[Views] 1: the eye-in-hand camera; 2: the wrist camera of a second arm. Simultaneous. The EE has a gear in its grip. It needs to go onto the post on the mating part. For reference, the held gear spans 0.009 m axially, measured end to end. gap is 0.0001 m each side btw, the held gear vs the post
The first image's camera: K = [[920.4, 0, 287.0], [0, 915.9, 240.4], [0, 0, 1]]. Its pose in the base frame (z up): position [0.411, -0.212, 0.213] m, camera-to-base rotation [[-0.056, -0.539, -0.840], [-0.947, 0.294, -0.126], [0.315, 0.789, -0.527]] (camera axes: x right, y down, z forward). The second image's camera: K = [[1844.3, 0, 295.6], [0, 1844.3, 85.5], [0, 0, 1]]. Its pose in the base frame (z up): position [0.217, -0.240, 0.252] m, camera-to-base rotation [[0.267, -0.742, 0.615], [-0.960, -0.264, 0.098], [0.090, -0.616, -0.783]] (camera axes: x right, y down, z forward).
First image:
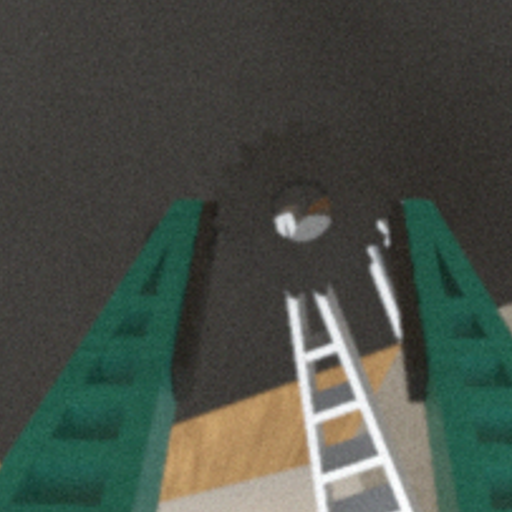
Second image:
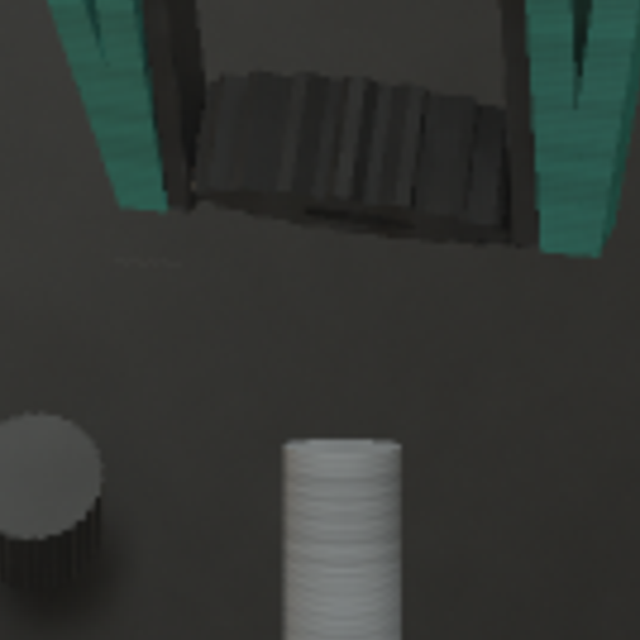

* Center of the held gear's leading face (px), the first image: [302, 214]
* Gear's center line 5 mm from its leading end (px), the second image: [366, 153]
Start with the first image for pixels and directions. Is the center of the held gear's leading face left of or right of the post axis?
Left
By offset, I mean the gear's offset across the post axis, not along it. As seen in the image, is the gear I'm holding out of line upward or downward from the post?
upward
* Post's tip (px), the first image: [317, 240]
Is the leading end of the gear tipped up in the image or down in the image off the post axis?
Down
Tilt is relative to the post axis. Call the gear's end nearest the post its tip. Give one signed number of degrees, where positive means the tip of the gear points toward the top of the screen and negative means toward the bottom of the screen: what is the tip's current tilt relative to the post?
-8
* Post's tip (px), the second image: [342, 445]
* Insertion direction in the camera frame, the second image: [0.00, 1.00, -0.08]
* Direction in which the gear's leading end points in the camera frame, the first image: [0.03, 0.04, 1.00]
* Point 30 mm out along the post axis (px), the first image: [296, 259]
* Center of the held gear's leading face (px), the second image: [357, 218]
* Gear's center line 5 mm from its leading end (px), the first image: [301, 211]
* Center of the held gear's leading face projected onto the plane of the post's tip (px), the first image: [313, 208]
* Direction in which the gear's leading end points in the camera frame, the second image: [-0.14, 0.98, -0.17]
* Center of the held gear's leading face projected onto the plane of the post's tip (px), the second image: [357, 438]
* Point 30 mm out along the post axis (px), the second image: [341, 32]
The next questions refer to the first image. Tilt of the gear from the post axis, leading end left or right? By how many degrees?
6° left
